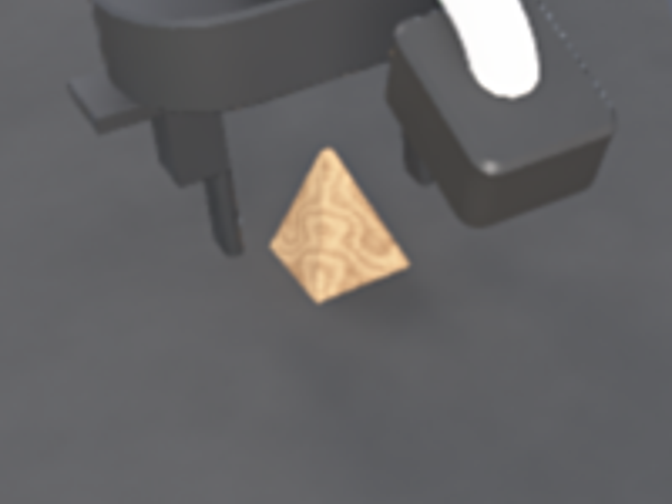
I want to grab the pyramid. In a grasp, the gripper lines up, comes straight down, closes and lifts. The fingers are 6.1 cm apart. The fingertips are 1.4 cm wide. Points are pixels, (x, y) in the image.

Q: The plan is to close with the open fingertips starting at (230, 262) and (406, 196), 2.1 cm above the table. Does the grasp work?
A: Yes
